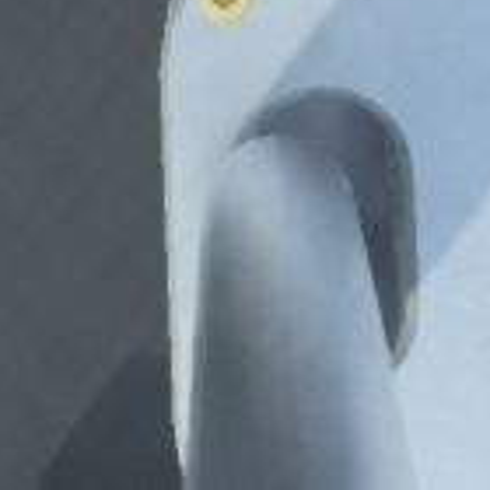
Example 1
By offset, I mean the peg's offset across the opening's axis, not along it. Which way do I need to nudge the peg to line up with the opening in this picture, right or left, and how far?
Right, 3.8 mm
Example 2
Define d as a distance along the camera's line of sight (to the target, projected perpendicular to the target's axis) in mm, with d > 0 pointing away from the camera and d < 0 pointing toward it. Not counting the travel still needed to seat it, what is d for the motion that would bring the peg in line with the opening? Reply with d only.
-1.9
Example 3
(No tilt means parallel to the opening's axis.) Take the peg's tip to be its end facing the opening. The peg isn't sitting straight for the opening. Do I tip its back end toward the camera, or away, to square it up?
Away
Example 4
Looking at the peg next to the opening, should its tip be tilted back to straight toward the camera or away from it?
Its tip should be tilted back toward the camera.
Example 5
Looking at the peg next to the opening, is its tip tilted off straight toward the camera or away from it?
Its tip is tilted off away from the camera.
